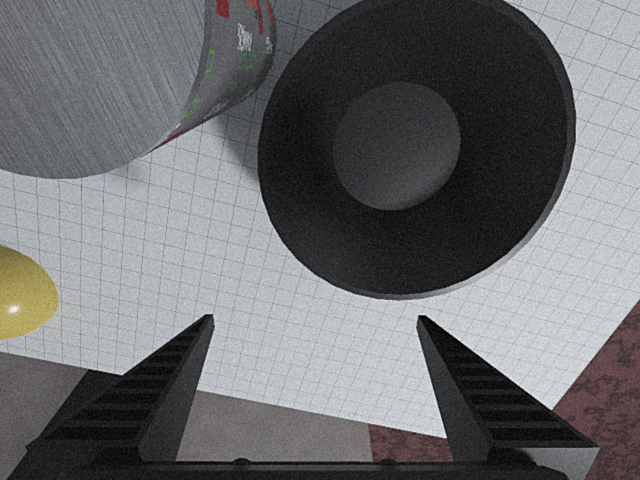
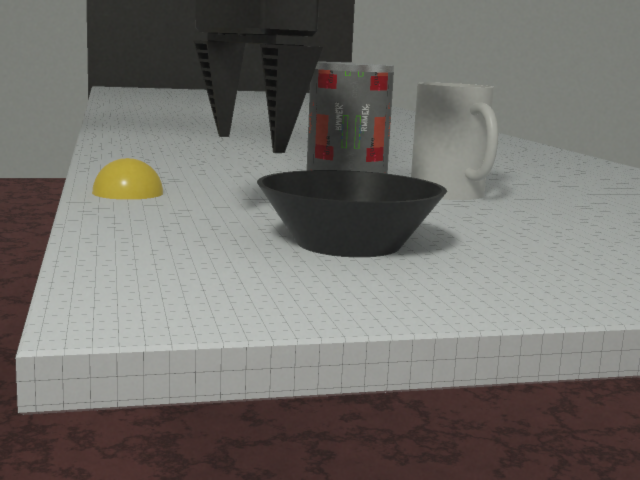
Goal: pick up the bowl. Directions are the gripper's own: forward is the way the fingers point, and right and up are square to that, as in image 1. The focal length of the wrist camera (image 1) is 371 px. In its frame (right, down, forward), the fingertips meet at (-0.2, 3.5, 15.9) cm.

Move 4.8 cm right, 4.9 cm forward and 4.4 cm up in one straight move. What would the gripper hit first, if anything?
The bowl
